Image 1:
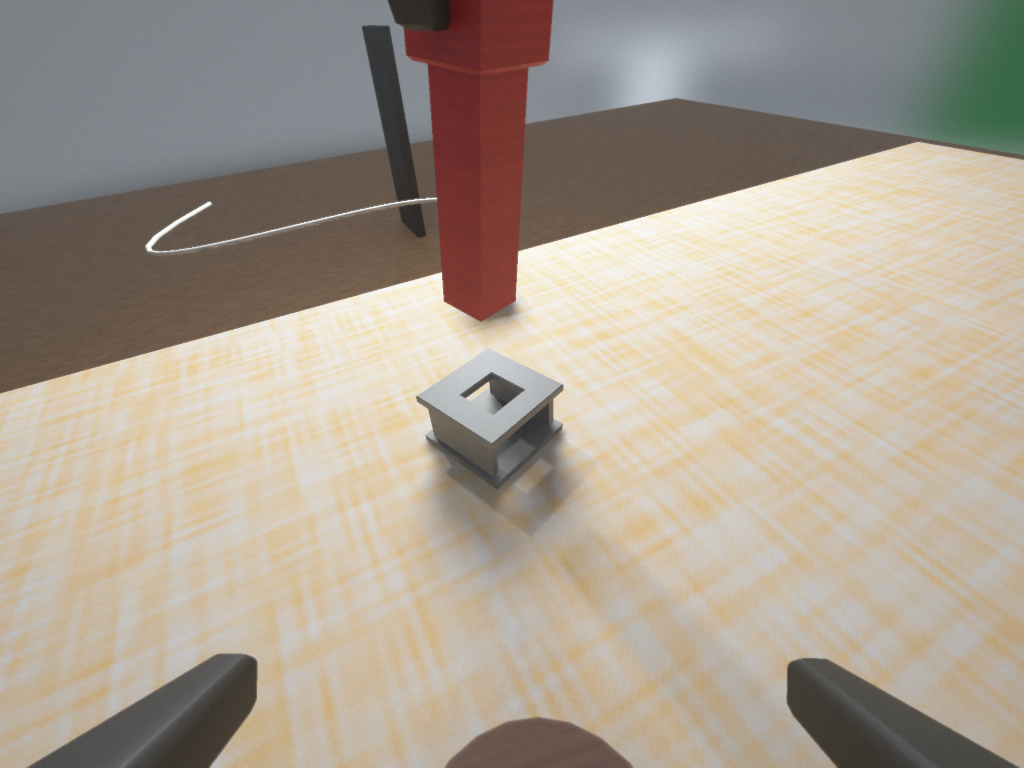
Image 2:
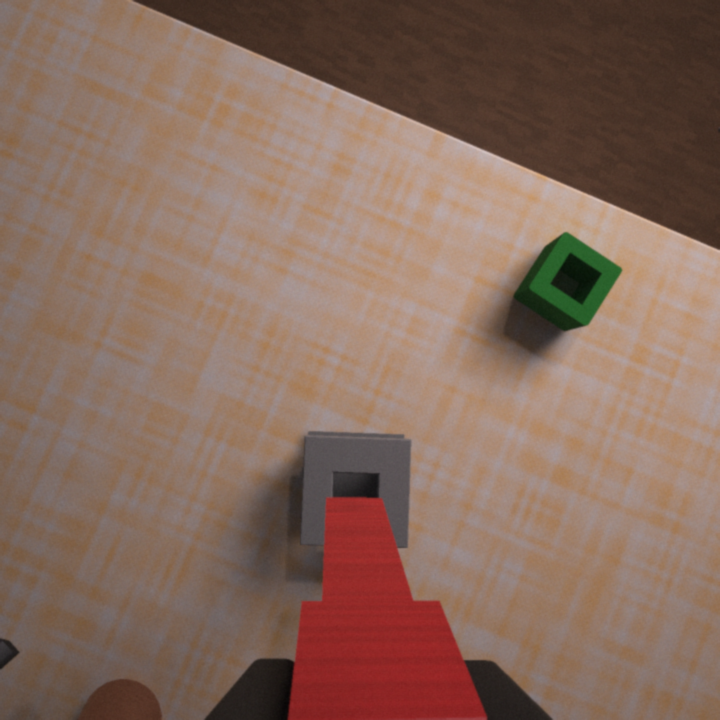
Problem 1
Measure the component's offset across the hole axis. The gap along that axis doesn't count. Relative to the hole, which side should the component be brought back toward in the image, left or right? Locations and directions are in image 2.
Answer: Right

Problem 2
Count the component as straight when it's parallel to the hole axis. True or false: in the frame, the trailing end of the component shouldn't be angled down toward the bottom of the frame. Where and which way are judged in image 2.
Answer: True

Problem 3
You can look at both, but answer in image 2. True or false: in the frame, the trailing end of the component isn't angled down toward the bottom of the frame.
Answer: False

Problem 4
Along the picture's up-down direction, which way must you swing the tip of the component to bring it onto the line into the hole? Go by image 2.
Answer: Downward
